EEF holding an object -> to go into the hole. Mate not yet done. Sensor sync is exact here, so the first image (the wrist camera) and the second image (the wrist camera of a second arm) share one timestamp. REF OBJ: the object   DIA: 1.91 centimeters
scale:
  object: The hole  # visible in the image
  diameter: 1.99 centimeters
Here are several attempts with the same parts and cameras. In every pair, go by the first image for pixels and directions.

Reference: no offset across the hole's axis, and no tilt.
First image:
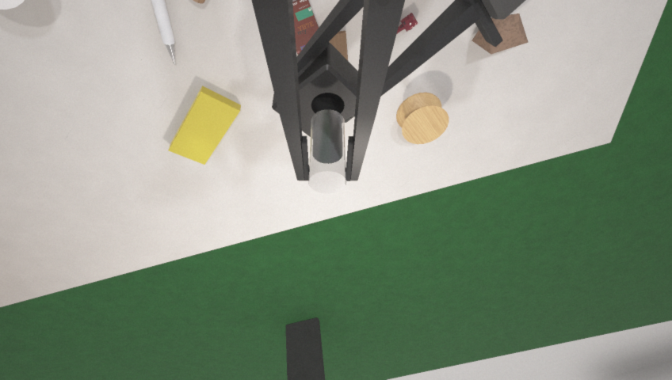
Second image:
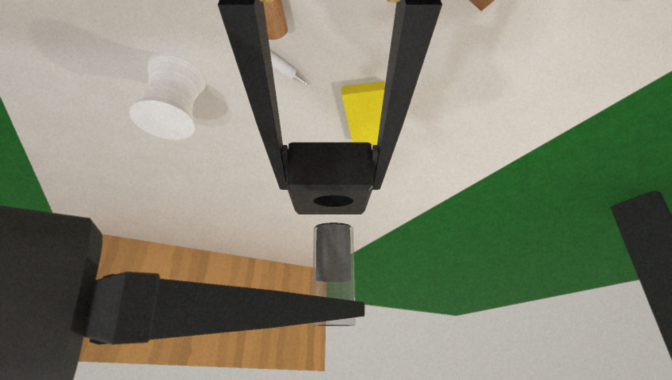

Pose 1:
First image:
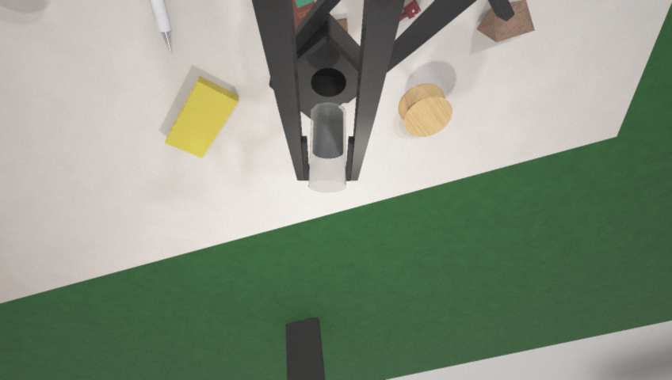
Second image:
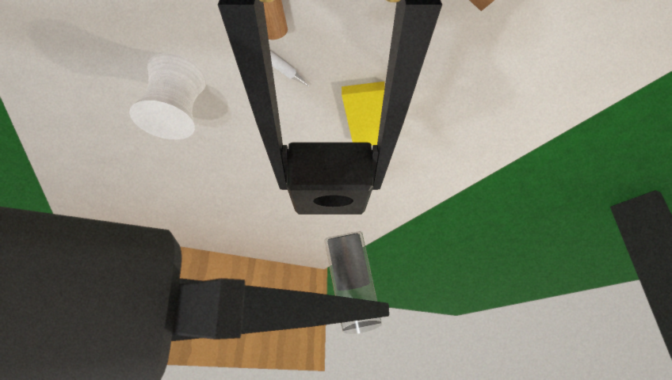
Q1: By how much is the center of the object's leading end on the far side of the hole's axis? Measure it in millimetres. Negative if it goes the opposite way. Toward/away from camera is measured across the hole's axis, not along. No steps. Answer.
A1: 6.2
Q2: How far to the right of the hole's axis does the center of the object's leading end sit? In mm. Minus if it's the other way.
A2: 0.1
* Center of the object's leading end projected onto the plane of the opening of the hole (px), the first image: (328, 91)
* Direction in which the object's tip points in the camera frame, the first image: [0.01, -0.94, 0.34]

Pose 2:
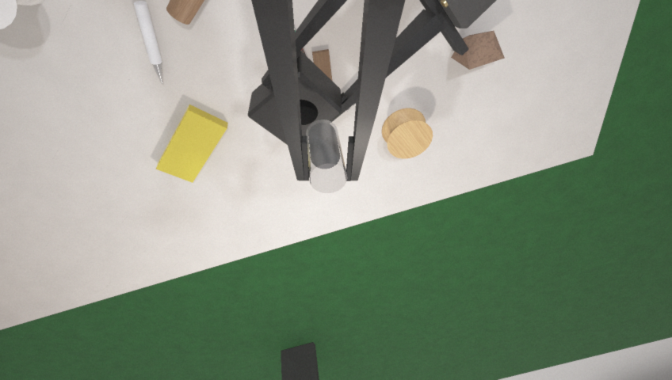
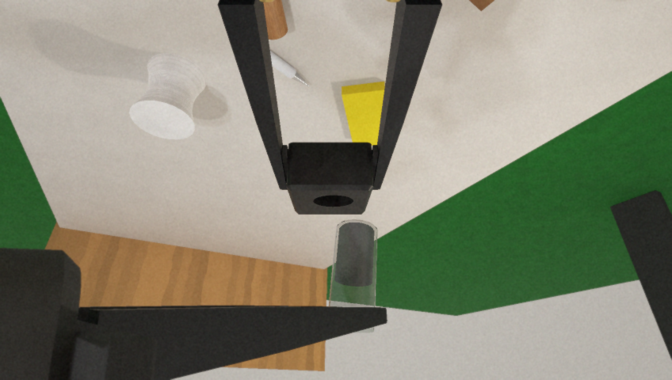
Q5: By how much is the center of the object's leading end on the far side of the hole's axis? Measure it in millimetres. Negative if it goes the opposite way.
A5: 3.1
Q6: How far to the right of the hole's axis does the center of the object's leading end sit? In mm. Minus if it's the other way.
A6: 12.3
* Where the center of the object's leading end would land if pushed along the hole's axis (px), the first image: (321, 117)
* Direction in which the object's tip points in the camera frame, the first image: [-0.09, -0.63, 0.77]

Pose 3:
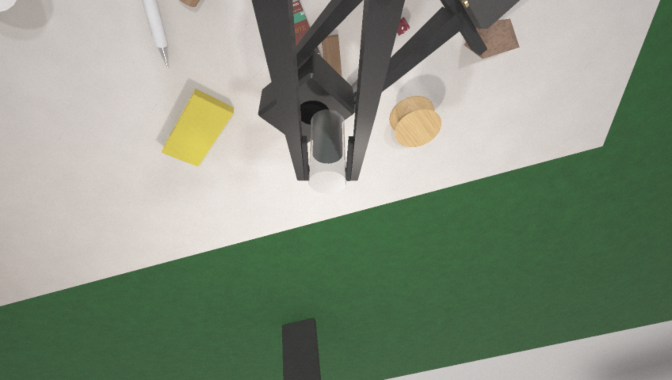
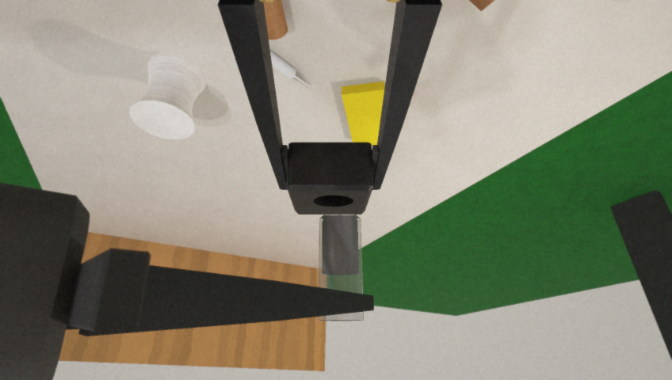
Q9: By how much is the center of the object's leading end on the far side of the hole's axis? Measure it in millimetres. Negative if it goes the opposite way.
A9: -4.1
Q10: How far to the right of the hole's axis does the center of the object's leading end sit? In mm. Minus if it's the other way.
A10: 8.6
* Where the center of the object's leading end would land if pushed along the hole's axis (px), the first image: (327, 108)
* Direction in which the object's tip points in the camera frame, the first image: [0.00, -0.81, 0.59]
